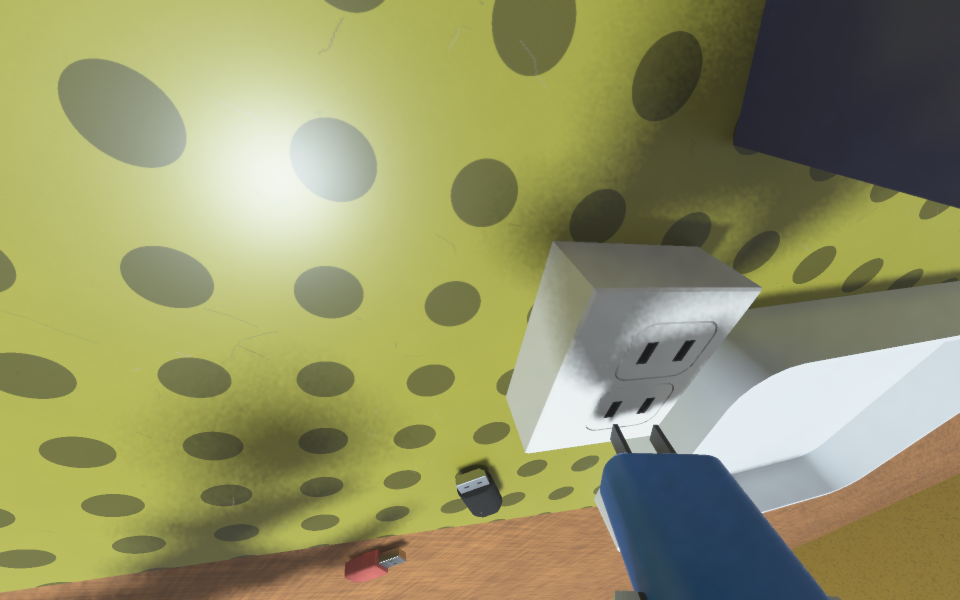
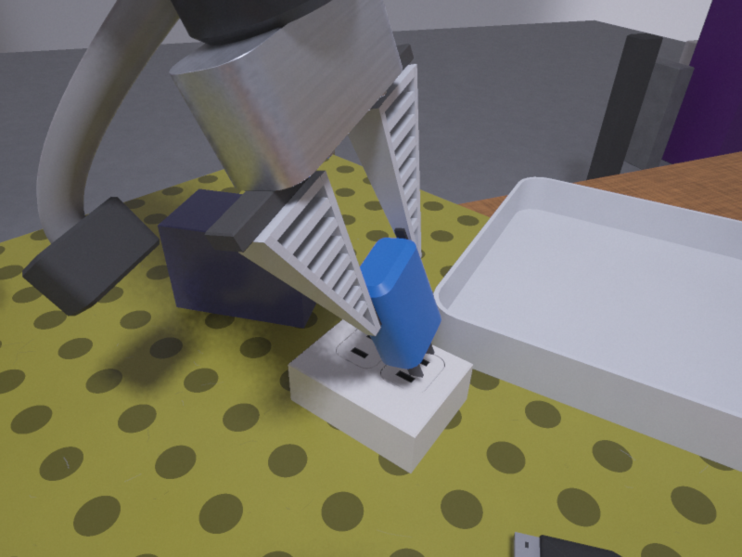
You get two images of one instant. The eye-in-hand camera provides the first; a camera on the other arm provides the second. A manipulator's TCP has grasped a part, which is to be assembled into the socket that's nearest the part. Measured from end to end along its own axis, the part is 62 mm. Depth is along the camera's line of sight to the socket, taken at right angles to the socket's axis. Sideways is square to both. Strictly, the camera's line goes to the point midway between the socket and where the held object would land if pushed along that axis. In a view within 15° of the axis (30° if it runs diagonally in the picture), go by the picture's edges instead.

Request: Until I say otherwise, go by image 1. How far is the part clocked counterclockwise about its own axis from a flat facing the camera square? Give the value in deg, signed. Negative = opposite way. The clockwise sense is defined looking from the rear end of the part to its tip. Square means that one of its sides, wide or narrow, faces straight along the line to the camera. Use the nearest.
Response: -31
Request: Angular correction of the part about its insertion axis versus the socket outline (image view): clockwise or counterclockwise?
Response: clockwise
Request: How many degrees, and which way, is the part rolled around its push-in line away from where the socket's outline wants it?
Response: 7° counterclockwise.
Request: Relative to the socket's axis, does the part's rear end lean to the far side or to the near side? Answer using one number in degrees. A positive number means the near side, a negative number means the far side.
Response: 21
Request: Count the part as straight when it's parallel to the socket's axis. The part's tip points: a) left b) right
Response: b
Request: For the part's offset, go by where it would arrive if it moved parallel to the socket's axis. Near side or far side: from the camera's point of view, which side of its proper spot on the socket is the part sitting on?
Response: Far side
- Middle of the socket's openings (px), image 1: (629, 407)
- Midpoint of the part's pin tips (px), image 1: (633, 431)
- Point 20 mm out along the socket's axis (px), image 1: (670, 467)
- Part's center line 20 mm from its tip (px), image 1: (663, 486)
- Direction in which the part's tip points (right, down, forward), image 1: [0.02, -0.37, 0.93]
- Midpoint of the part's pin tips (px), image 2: (422, 364)
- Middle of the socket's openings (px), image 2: (413, 368)
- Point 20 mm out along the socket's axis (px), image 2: (416, 334)
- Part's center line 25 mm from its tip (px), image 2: (407, 326)
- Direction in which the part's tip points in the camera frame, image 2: [0.32, 0.72, 0.62]
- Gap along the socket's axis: 5.5 mm
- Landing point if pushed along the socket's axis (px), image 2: (421, 373)
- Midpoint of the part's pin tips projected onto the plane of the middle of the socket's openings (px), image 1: (623, 416)
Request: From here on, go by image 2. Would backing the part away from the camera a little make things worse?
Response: No
